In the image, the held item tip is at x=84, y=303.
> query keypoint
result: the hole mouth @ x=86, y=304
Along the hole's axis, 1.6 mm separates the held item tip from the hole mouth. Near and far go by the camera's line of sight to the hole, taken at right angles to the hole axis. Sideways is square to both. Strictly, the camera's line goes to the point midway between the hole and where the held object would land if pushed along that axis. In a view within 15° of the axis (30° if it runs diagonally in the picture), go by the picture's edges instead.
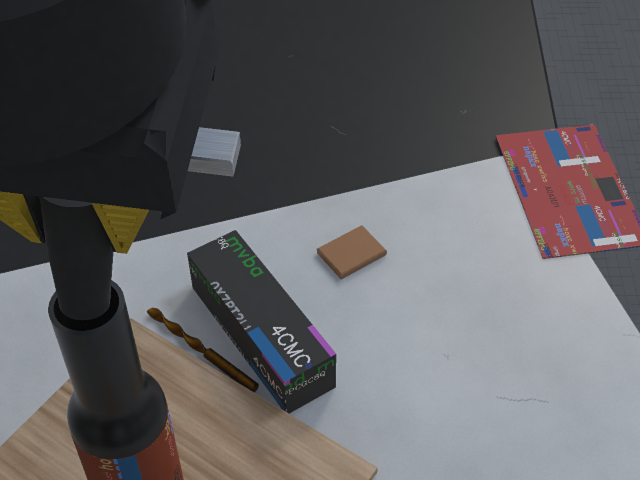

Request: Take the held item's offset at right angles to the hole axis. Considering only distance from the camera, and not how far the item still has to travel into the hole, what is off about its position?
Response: It is too close to the camera
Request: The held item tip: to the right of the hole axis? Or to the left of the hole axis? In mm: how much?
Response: 0 mm
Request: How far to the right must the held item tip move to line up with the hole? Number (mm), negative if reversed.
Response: 0
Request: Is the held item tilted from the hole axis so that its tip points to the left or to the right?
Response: left
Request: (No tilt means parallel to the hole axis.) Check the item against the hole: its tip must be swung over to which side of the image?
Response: Right
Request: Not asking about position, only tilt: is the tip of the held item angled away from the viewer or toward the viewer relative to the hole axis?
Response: toward
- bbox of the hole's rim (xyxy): [53, 279, 119, 330]
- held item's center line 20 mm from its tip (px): x=80, y=250
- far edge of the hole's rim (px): x=79, y=280
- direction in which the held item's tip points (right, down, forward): [-0.09, 0.78, 0.62]
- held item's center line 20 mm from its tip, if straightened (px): x=72, y=259
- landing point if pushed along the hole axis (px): x=85, y=306
